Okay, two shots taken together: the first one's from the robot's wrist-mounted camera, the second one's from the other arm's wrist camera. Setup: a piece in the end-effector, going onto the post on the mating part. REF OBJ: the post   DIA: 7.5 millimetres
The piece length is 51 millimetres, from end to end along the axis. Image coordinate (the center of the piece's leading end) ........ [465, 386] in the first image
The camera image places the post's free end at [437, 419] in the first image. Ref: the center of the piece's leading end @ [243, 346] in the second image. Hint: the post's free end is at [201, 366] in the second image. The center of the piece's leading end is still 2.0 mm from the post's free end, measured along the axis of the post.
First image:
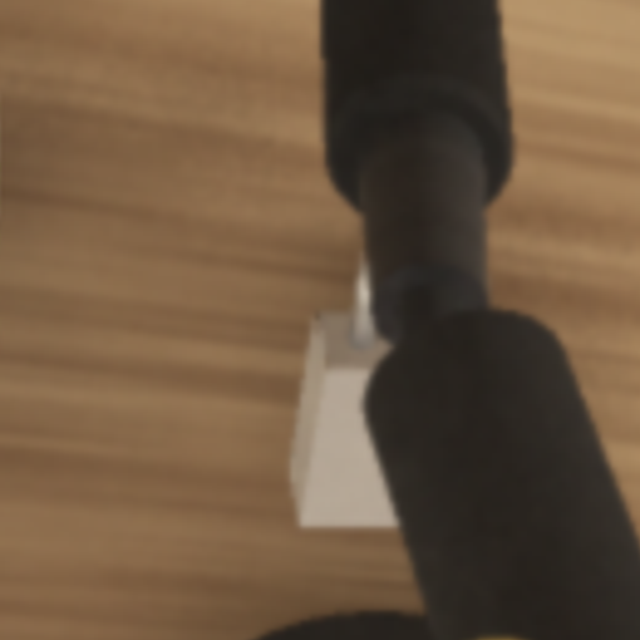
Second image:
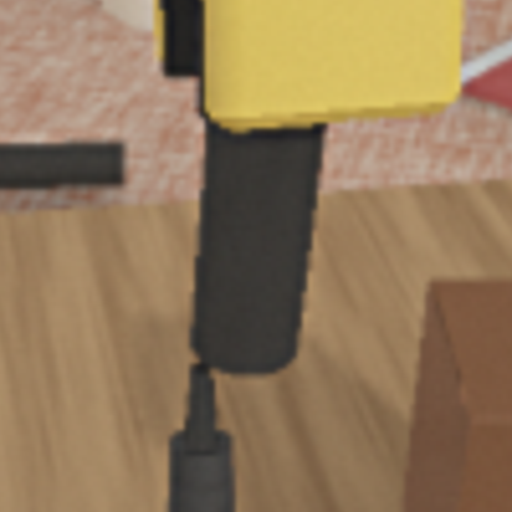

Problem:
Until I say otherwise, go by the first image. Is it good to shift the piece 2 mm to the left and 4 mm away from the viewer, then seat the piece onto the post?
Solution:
Not yet. Tilt the piece's rear end 11° to the left and 2° toward the viewer, pivoting on its leading end. Then make that move, and guide it straight on.
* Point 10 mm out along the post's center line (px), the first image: [446, 556]
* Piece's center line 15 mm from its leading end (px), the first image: [542, 603]
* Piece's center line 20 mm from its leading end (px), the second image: [261, 173]
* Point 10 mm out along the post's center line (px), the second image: [201, 275]
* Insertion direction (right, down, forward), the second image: [0.01, 0.86, 0.50]
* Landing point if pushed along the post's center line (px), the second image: [243, 363]
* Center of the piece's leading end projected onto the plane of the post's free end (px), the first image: [463, 360]
